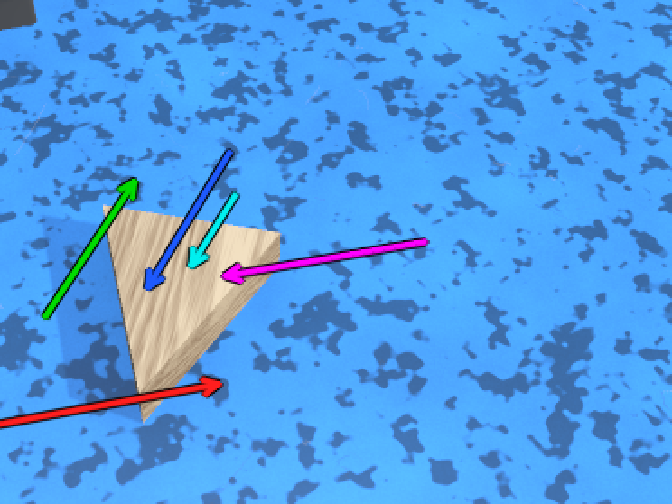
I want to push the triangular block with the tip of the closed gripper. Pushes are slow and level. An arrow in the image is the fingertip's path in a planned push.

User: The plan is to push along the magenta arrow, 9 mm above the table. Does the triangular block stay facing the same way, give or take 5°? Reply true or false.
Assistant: false
